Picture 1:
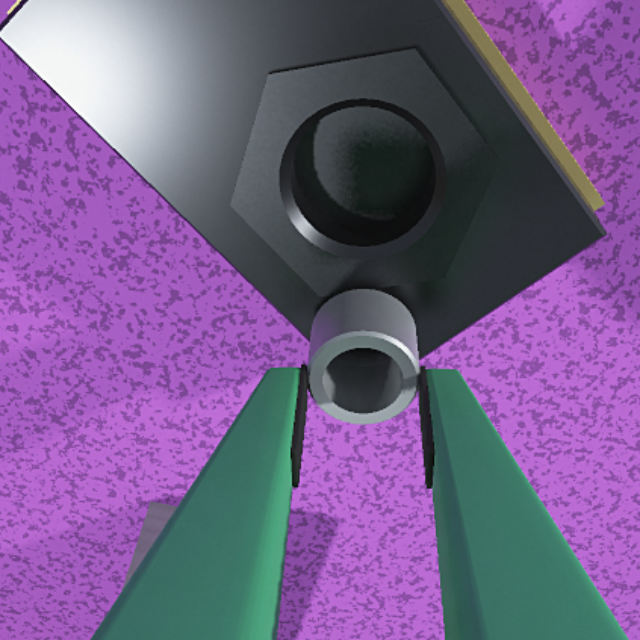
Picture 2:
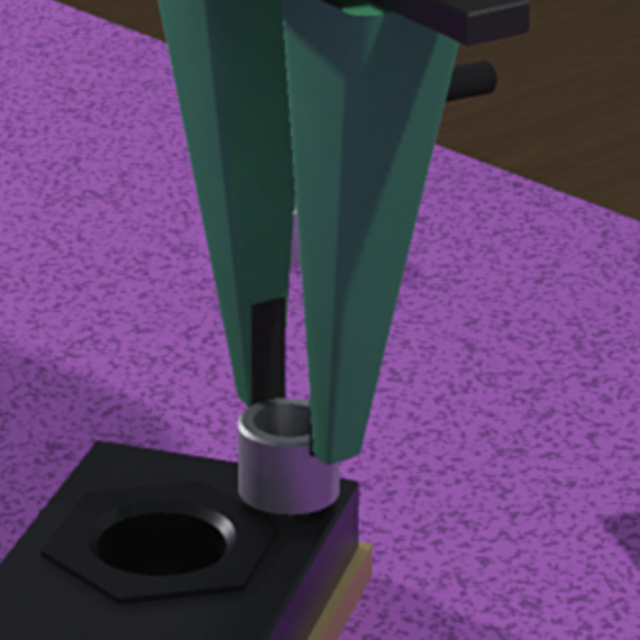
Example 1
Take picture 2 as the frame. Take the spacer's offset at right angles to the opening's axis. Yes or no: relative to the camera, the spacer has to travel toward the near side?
Yes

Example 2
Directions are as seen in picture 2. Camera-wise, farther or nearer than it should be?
Farther

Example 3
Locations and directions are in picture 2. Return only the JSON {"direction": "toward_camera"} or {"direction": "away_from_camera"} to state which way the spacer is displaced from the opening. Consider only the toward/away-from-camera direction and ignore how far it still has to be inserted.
{"direction": "away_from_camera"}

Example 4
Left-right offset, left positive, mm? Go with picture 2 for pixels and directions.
-26.0 mm

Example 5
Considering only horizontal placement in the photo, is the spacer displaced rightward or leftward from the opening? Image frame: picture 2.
It's displaced rightward.

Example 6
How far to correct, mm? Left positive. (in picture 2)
26.0 mm
